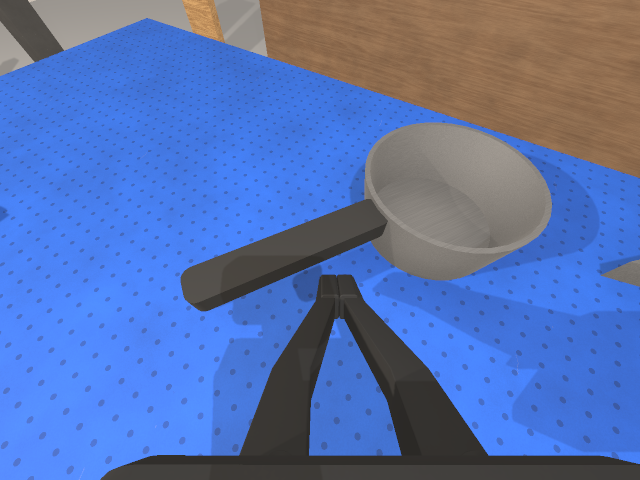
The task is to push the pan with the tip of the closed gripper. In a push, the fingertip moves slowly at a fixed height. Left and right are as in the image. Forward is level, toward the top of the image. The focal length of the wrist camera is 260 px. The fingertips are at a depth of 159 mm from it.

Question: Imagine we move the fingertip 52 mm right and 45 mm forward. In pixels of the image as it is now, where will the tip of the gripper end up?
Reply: (408, 225)

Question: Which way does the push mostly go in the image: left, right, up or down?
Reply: right

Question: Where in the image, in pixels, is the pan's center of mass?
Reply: (425, 211)

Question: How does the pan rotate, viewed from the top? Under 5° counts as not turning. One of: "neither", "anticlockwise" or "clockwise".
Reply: neither
